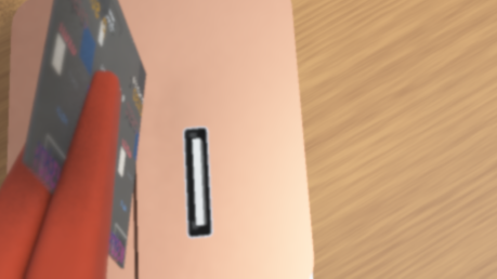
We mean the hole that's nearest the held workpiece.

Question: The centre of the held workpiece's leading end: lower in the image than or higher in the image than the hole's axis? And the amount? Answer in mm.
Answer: Higher, 4.9 mm
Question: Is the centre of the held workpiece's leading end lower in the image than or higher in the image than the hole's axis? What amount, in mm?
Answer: Higher, 4.9 mm
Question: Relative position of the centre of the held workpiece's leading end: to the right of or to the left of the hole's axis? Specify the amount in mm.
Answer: Right, 3.0 mm
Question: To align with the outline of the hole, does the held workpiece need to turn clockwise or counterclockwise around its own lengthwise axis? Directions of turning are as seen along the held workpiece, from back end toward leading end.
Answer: Counterclockwise
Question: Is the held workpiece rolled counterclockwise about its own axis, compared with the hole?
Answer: No
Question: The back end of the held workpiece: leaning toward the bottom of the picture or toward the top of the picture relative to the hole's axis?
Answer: Up
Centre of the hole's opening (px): (134, 186)
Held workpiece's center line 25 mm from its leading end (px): (117, 132)
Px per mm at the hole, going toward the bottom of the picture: 3.5
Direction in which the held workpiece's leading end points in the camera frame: [0.00, 0.53, 0.85]
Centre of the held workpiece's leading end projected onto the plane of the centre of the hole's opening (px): (146, 169)
